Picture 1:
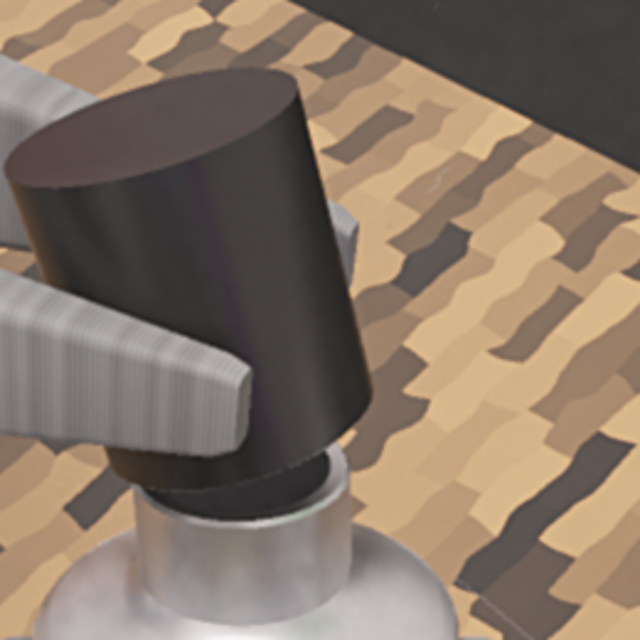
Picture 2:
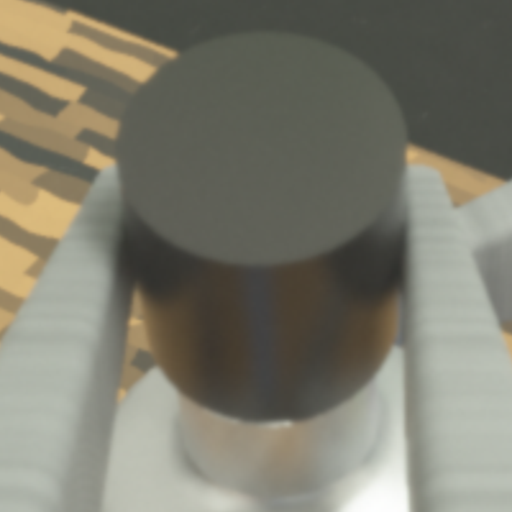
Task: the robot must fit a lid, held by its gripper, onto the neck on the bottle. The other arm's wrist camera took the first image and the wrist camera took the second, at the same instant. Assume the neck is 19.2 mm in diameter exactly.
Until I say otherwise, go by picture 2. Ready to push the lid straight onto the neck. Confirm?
Not yet. Swing the lid's tail end 14 deg away from the camera, pivoting on its leading end. Then guide it straight on.
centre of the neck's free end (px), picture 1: (241, 465)
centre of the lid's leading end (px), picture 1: (240, 420)
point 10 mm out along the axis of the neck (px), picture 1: (237, 361)
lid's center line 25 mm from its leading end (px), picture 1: (153, 135)
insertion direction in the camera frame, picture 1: [0.00, 0.79, 0.61]
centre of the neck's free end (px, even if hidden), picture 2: (273, 346)
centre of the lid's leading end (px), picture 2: (271, 312)
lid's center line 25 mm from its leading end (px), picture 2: (261, 149)
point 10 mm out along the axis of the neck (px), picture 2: (266, 269)
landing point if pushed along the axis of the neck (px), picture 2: (274, 346)
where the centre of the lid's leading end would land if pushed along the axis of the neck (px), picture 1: (241, 466)
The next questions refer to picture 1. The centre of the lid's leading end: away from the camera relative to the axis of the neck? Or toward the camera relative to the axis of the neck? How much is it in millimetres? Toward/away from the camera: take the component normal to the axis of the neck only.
0 mm
